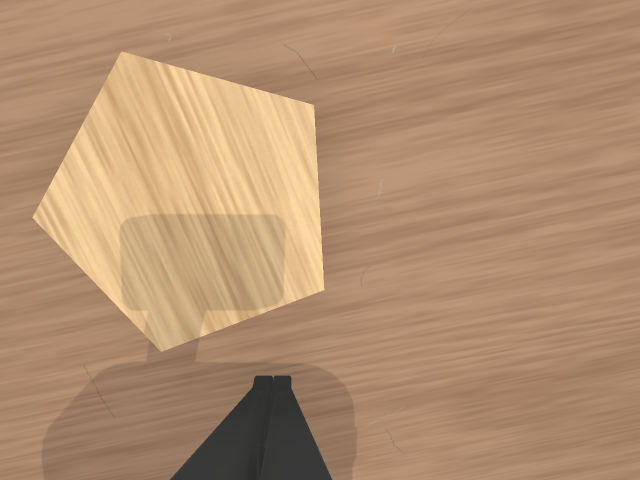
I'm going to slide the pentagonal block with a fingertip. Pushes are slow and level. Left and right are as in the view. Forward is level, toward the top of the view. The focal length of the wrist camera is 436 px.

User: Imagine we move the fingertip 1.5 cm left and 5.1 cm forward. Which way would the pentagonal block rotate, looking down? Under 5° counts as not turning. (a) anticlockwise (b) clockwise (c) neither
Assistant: c
